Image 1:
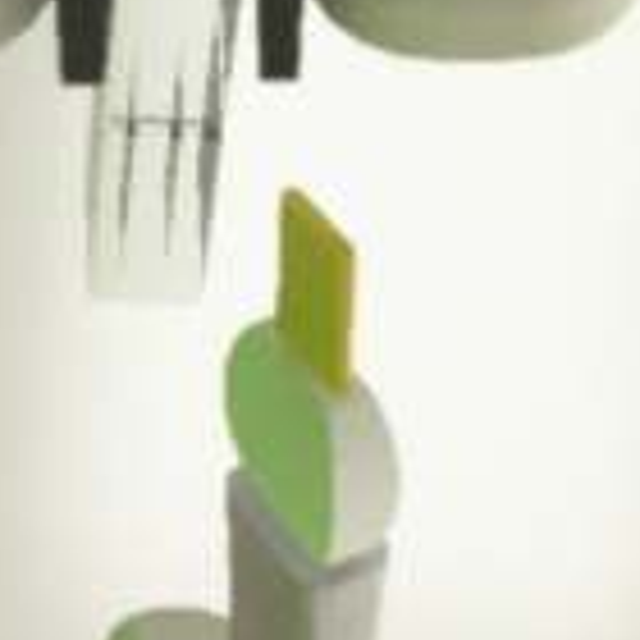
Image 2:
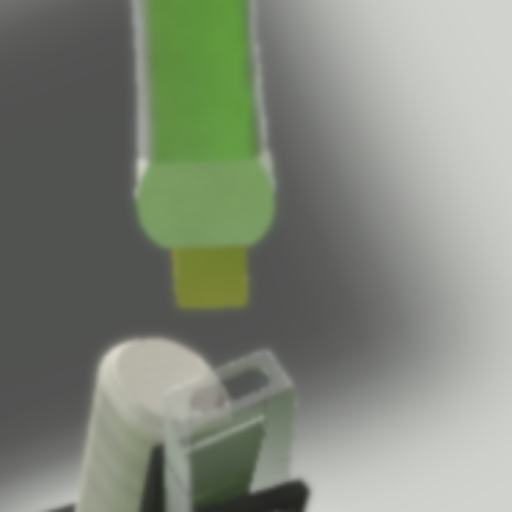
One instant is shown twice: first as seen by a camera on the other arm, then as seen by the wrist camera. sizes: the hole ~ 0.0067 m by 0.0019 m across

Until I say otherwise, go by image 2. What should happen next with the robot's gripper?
Swing the grasped object's rear end 3 degrees right and 5 degrees toward the camera, pivoting on its tip. Turn it 27 degrees counterclockwise, as seen from its rear end. Move the grasped object 2 mm right and 8 mm toward the camera. Then guide it straight in.
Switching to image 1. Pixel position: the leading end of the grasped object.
[318, 220]
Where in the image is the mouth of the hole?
[141, 236]
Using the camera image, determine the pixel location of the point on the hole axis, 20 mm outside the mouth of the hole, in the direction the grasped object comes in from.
[105, 565]
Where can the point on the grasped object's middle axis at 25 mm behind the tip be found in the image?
[302, 616]
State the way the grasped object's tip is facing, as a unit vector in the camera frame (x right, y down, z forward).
[-0.02, -0.69, -0.73]
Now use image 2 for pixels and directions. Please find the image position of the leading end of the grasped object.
[212, 303]
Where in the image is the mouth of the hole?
[229, 389]
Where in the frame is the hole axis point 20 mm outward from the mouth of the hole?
[233, 224]
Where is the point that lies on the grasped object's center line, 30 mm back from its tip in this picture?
[194, 11]
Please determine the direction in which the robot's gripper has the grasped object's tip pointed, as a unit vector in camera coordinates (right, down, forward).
[0.09, 0.73, 0.68]
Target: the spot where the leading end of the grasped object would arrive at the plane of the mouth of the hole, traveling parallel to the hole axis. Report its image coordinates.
[212, 308]
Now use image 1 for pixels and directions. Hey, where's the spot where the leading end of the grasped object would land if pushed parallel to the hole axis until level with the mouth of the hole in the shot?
[320, 208]
